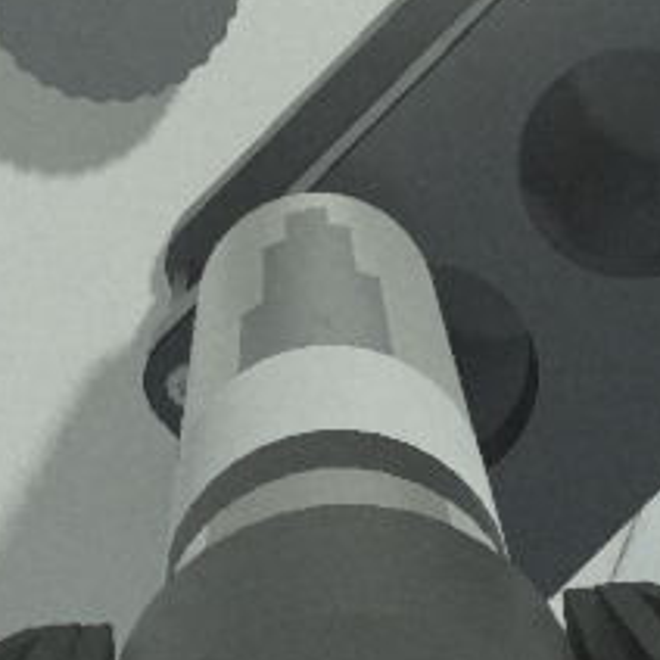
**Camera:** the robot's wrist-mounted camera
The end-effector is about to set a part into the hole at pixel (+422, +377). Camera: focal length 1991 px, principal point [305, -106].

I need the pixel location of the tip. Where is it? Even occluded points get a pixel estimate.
[316, 306]
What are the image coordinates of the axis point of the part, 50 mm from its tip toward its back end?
[330, 510]
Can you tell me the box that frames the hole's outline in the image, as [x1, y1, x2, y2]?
[306, 263, 537, 489]
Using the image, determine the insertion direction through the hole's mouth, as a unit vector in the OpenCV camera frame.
[-0.02, -0.10, 1.00]
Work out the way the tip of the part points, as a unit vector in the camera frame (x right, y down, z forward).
[-0.02, -0.10, 1.00]
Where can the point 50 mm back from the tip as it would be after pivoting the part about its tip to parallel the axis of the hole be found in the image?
[330, 510]
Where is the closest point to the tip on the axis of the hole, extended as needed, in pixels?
[429, 408]
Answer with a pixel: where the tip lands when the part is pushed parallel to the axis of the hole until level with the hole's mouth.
[314, 278]
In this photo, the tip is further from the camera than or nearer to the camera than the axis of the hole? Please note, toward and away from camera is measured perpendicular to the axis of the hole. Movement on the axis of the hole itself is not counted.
nearer
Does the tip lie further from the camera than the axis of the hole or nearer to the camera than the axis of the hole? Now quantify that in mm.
nearer, 12.1 mm
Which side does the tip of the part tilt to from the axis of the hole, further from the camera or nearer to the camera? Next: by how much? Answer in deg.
0 degrees
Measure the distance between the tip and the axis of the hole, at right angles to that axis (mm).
15.4 mm
